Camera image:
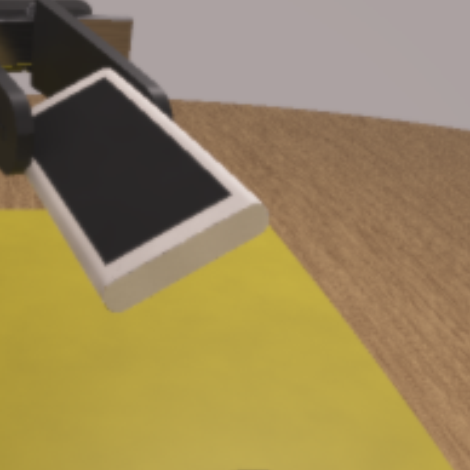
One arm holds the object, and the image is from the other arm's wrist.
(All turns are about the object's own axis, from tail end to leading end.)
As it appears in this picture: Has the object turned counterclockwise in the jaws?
yes
